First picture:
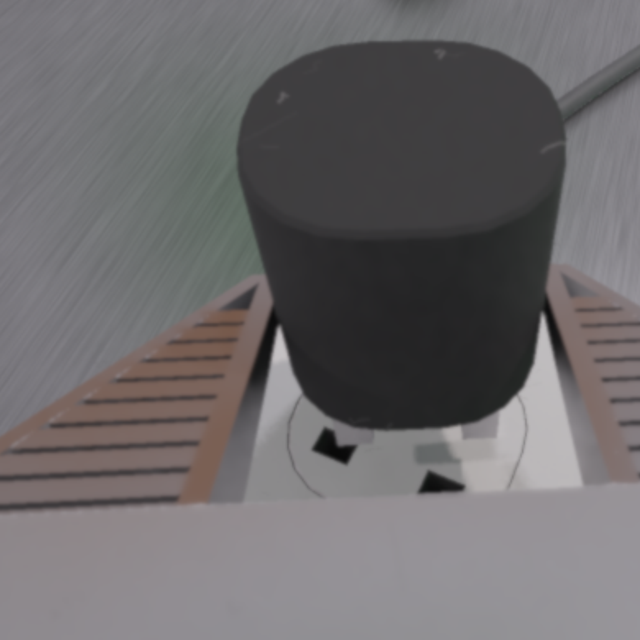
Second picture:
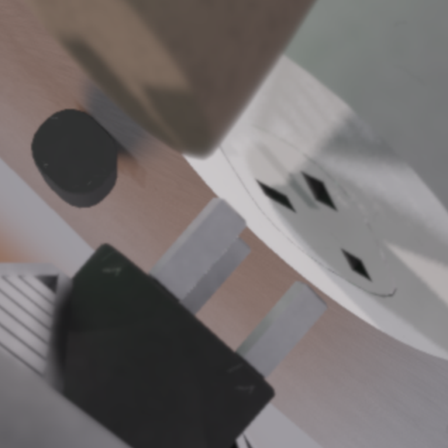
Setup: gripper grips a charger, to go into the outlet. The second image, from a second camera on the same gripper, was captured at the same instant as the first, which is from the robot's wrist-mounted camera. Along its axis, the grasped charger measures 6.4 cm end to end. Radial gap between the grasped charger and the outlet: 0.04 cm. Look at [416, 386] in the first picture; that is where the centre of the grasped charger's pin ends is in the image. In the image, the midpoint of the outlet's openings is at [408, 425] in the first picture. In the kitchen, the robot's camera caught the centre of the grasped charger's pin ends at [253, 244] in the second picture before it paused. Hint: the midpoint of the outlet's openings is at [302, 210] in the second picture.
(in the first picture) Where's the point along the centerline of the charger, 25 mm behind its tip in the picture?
[412, 307]
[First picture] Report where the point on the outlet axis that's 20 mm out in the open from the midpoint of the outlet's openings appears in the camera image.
[409, 373]
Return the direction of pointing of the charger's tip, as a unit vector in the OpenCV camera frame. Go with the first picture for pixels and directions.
[-0.01, 0.65, 0.76]
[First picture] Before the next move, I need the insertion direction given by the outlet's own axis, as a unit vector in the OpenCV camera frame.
[-0.05, 0.64, 0.77]
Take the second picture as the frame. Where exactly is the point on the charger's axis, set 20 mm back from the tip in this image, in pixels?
[182, 325]
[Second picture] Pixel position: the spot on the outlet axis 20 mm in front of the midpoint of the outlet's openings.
[228, 289]
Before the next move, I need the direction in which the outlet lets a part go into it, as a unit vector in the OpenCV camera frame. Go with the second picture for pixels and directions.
[0.68, -0.73, 0.05]
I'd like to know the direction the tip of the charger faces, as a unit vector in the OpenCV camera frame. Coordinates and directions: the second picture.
[0.66, -0.75, 0.02]
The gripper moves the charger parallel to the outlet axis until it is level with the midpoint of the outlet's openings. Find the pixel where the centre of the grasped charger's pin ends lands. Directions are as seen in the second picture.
[291, 203]
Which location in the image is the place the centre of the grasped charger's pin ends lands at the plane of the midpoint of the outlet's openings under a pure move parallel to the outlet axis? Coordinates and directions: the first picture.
[415, 413]
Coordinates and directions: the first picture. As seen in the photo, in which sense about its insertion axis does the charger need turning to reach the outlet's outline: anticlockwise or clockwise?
clockwise
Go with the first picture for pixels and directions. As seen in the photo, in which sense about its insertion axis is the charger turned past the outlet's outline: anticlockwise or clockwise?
anticlockwise
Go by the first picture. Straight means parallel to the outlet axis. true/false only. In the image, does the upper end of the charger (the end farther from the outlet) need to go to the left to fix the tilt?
false
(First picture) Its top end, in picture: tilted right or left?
left
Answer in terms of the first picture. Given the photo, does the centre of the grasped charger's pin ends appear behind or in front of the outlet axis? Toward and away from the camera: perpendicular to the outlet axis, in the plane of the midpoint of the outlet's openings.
behind
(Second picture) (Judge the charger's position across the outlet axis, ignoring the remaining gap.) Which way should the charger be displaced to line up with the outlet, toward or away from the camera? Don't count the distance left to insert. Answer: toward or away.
toward
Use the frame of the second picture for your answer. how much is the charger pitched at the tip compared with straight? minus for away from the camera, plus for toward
+2°
